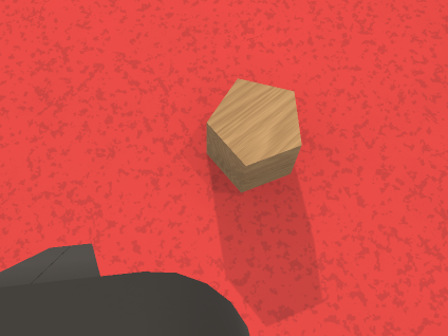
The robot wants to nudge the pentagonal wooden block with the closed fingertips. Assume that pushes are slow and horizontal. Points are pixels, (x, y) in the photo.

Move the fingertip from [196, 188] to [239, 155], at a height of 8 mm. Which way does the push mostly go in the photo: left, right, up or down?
right

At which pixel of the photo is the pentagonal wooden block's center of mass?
[254, 136]

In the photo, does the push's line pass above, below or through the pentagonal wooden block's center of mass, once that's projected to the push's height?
Through it

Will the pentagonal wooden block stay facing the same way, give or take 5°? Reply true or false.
true
